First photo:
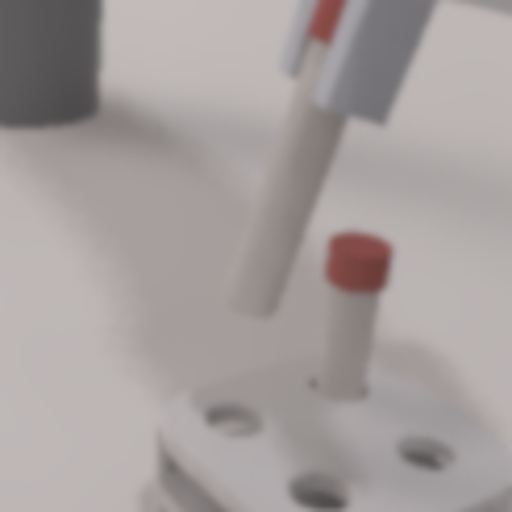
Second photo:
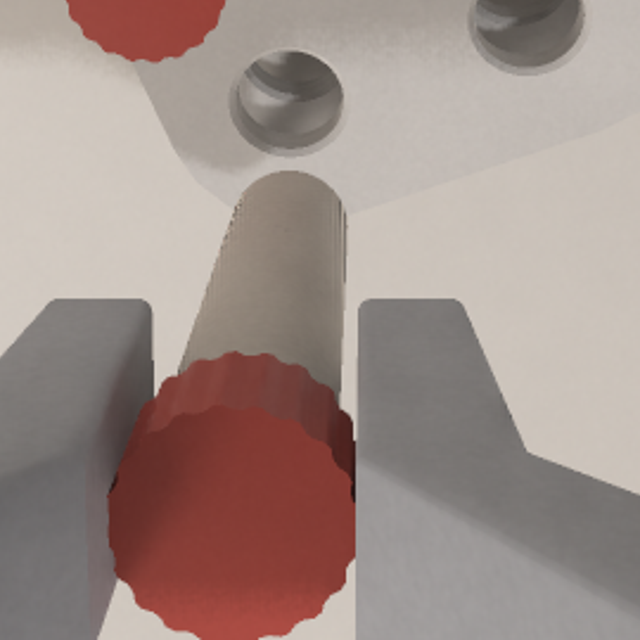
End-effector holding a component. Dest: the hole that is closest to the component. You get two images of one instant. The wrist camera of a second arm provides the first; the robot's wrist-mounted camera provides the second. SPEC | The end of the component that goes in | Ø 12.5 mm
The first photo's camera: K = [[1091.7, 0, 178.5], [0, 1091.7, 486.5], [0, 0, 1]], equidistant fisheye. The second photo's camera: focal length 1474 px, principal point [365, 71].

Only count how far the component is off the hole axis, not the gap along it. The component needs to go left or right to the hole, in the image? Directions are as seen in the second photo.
Left

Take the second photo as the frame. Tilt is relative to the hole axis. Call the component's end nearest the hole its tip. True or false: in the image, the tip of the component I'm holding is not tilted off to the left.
True

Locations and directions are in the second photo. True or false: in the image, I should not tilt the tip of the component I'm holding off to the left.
False

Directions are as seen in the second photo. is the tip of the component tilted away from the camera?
yes
